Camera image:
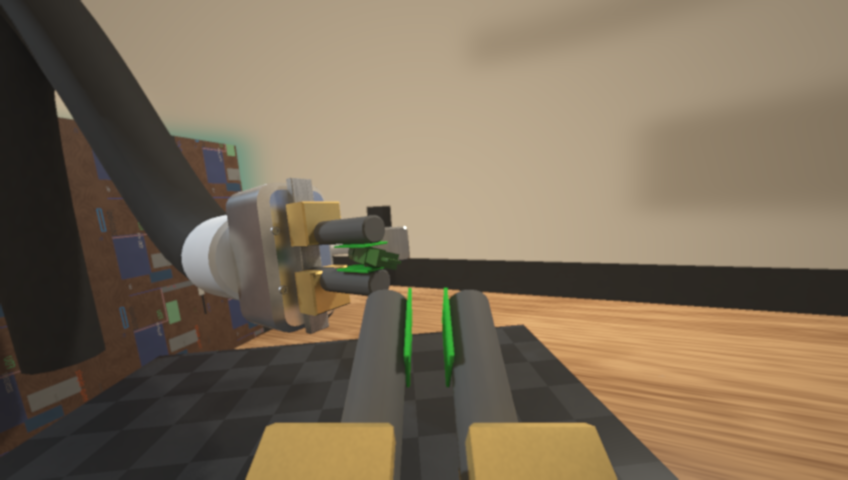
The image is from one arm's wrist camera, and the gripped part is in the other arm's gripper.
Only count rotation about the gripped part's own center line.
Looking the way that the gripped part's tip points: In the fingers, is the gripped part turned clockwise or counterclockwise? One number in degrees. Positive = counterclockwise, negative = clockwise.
+19
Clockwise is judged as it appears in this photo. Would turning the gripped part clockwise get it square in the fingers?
no
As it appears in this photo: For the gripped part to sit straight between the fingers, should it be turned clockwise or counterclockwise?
counterclockwise
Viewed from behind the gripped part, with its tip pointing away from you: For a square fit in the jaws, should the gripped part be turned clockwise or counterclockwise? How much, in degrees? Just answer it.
clockwise, 19 degrees
